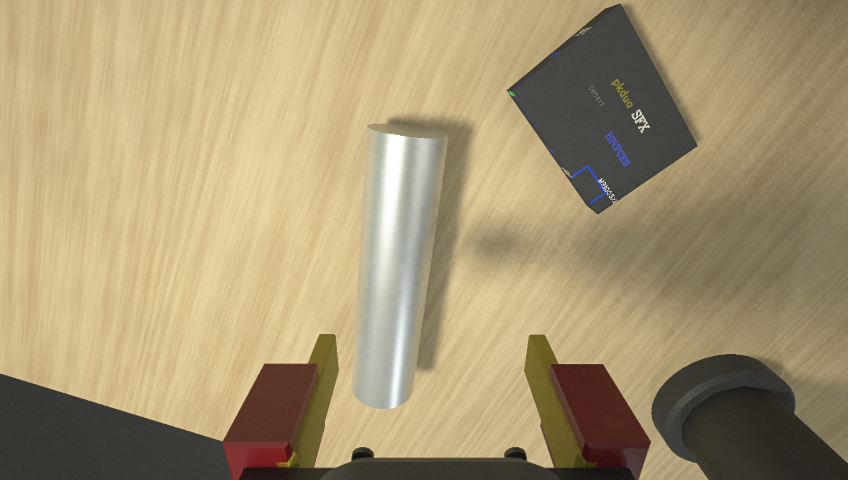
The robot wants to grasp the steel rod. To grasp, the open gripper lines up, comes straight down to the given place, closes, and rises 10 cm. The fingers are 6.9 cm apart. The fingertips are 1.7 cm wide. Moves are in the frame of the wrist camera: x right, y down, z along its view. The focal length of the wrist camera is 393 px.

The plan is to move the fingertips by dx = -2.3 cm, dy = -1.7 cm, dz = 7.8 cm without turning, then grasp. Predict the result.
It slips out of the fingers as they lift.

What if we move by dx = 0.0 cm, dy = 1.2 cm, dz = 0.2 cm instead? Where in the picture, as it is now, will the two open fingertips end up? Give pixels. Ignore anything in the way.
(339, 380) and (523, 381)

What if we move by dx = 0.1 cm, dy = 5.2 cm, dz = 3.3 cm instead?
(356, 445) and (508, 445)
